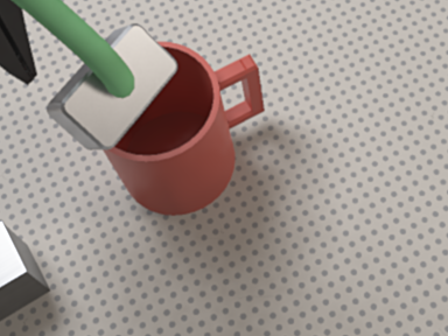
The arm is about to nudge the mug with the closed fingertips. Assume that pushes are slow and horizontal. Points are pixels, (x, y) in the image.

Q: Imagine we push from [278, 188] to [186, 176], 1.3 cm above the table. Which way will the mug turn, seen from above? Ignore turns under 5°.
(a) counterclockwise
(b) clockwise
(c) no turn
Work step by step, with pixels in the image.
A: In the image, it goes mostly left.
The center of mass is at [176, 132]. Projected to the push's height, it's at [182, 149].
The push's line passes below the center of mass.
Pushing left, below the center of mass, turns it clockwise.
Answer: b
